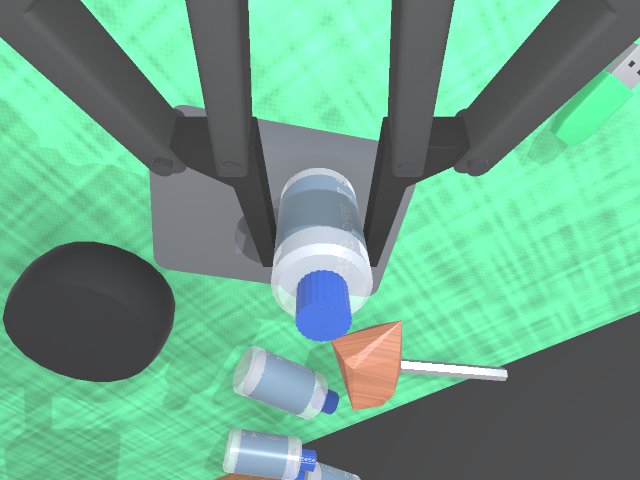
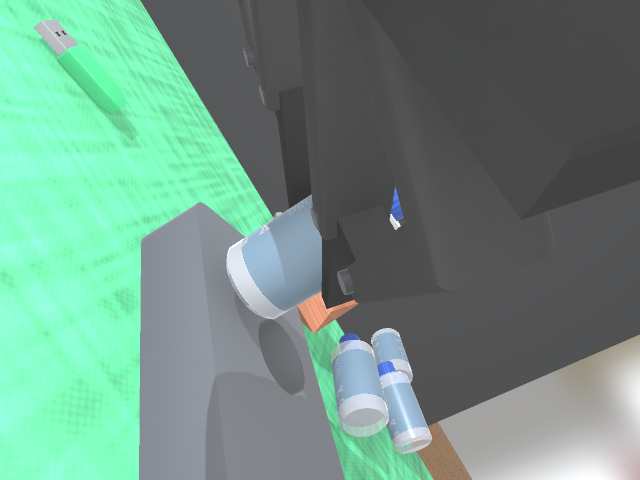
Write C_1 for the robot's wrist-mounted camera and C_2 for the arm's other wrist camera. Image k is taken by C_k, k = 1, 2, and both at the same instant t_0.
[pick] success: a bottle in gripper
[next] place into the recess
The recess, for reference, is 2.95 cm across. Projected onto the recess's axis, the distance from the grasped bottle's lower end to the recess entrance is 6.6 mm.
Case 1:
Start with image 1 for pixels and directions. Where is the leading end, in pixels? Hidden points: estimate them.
(318, 200)
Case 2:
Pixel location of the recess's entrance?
(270, 237)
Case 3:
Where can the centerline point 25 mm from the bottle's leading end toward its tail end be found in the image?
(319, 236)
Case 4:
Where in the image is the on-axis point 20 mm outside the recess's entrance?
(265, 267)
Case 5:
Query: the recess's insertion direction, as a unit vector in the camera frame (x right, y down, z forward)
[-0.01, -0.57, 0.82]
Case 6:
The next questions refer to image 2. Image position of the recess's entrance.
(282, 355)
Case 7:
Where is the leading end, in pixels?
(250, 284)
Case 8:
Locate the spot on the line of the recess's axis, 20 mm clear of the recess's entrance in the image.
(330, 331)
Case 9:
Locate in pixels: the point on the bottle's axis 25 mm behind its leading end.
(311, 246)
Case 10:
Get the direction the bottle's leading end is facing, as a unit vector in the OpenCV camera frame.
[-0.83, 0.51, 0.22]
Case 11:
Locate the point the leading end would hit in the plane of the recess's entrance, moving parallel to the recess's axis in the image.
(234, 293)
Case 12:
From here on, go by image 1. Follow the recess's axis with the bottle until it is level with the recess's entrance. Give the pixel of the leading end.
(318, 191)
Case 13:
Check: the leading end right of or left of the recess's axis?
Right
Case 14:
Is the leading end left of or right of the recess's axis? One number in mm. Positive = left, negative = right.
-18
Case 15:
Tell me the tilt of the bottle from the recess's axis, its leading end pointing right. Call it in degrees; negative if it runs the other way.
-1
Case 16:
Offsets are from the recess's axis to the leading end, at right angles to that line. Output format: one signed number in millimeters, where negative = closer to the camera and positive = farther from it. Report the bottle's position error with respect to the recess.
-24
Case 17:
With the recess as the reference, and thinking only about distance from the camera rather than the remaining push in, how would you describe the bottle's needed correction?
Further from the camera
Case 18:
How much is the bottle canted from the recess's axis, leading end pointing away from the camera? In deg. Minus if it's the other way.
+2
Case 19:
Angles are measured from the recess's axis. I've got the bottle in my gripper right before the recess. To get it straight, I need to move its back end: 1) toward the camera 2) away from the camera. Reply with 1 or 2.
2
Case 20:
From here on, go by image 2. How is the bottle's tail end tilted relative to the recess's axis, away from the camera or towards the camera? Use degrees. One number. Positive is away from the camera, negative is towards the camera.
-1
